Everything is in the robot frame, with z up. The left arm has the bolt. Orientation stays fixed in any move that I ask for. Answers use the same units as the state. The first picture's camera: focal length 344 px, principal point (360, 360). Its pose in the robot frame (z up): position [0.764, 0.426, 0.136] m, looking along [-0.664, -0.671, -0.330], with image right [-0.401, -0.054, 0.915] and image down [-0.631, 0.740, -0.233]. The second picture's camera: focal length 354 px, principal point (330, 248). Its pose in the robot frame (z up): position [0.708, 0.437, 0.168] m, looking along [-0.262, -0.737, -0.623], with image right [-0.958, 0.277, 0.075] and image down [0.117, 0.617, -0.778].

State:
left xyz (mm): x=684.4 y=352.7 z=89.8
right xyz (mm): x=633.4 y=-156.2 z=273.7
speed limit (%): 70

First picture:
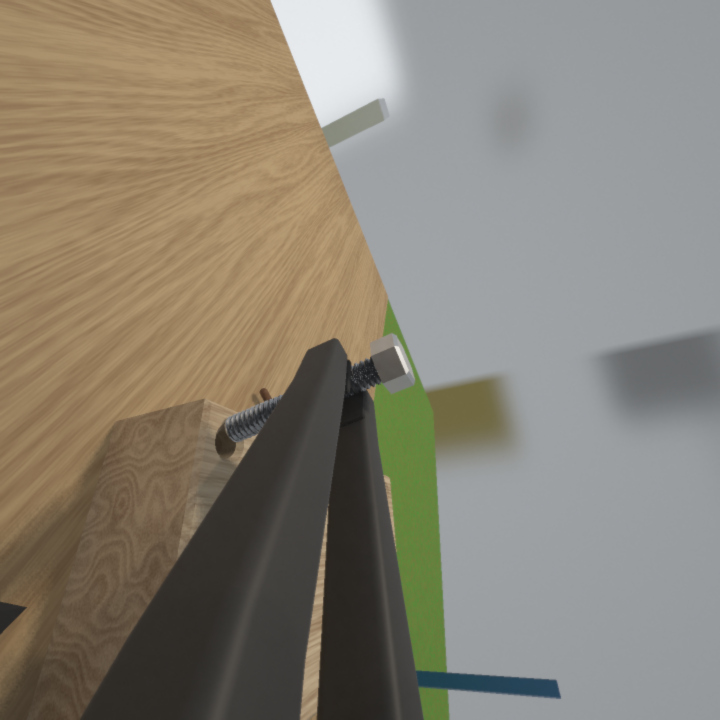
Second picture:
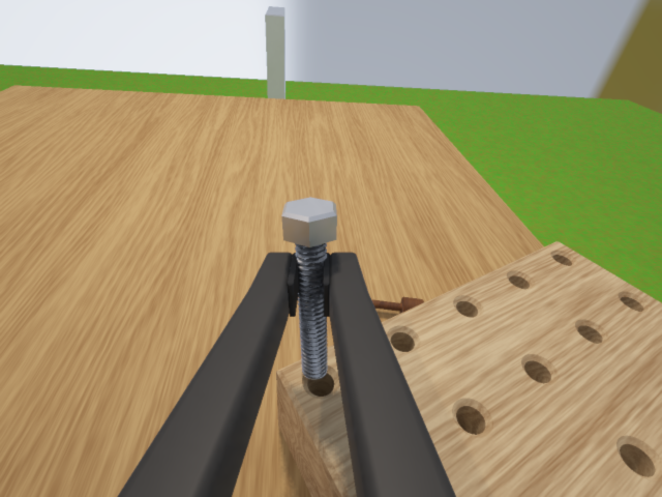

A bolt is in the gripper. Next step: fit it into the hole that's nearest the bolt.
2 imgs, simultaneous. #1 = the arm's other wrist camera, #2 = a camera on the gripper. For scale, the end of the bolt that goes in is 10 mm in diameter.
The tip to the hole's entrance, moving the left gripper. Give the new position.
x=682.9 y=356.8 z=88.8
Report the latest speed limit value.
70%
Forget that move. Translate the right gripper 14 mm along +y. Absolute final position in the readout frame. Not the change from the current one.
x=633.4 y=-142.2 z=273.7
